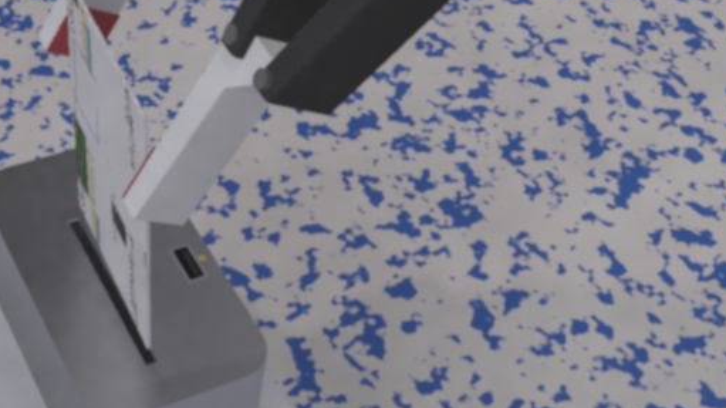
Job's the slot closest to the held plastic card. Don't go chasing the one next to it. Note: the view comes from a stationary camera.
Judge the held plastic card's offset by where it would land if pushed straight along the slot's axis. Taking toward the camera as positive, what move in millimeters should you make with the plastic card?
-1.7 mm

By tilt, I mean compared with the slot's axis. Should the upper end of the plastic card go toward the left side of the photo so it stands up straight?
No

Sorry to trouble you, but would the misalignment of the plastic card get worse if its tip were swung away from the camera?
Yes

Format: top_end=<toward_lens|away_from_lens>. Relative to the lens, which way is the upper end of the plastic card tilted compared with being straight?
top_end=toward_lens

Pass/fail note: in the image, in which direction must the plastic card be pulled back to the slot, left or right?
Left

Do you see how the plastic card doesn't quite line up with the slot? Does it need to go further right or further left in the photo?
It needs to go further left.

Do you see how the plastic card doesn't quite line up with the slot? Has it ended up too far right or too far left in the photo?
It's ended up too far right.

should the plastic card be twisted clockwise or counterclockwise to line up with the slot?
counterclockwise

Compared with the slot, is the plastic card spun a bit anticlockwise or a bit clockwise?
clockwise

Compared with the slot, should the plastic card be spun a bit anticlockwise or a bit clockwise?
anticlockwise
